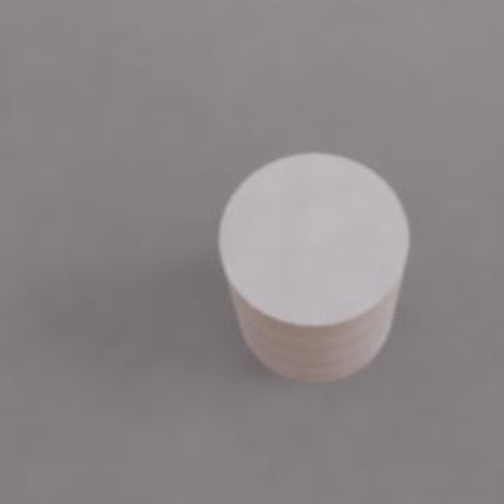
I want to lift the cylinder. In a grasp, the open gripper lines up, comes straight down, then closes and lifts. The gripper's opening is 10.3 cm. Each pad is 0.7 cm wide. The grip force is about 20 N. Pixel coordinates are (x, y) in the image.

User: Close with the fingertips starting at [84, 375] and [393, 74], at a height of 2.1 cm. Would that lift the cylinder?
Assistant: No.
